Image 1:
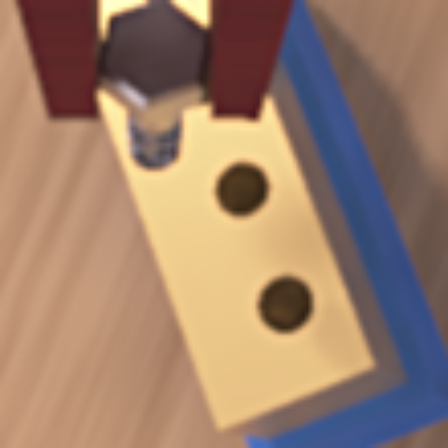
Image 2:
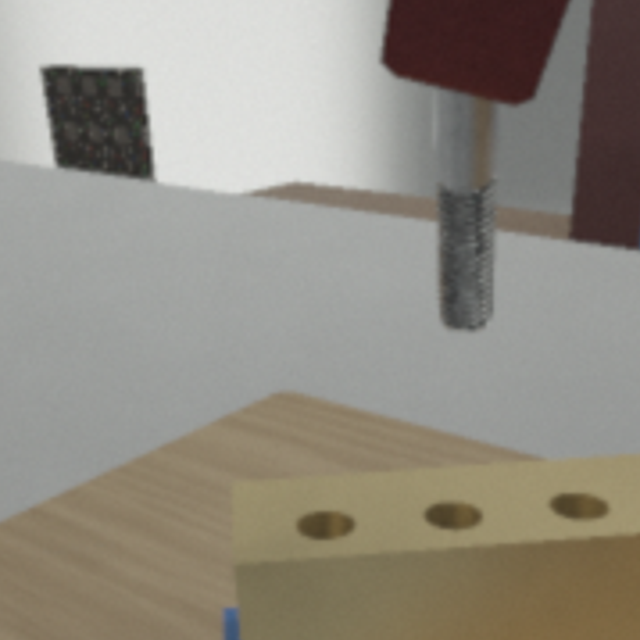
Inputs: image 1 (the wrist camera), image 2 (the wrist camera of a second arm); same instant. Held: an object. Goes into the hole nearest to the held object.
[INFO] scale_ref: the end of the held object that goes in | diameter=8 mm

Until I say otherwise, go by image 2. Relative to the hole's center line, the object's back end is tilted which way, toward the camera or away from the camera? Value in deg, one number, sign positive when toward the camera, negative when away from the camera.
+20
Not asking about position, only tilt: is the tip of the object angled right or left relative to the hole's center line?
Right
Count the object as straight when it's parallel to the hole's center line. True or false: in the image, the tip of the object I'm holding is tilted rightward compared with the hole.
True
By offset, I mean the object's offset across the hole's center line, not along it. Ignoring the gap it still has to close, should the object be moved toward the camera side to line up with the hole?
Yes
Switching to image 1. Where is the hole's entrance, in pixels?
(242, 189)
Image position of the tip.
(154, 146)
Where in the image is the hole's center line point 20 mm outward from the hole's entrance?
(203, 162)
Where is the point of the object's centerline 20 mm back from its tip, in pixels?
(154, 109)
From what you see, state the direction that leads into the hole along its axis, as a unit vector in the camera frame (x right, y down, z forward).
[0.36, 0.11, 0.93]
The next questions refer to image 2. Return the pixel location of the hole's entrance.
(453, 515)
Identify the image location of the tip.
(465, 317)
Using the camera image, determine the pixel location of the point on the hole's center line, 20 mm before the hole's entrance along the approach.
(458, 397)
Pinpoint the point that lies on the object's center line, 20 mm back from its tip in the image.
(466, 192)
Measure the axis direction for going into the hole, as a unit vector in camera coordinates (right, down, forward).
[0.04, 0.87, 0.49]
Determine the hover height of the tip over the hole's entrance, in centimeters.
3.11
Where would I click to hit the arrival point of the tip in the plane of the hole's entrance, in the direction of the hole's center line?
(457, 504)
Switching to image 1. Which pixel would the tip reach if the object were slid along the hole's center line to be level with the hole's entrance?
(220, 189)
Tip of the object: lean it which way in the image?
Right
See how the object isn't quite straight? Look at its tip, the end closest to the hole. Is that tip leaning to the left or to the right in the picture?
Left
